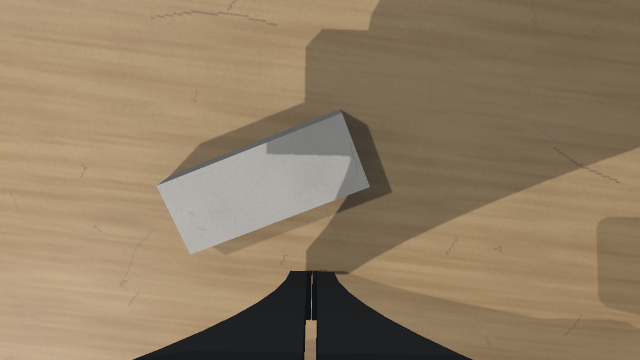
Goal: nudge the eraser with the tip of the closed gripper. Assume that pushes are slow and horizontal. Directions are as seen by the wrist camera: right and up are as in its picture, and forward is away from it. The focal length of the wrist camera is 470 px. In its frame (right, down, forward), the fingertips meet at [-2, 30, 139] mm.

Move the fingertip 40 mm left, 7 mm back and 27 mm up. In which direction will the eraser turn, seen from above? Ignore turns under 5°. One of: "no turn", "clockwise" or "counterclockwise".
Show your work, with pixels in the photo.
The push goes from [311, 281] to [167, 192].
In the photo, it goes mostly left.
The center of mass is at [265, 181].
The push's line passes below the center of mass.
Pushing left, below the center of mass, turns it clockwise.
Answer: clockwise
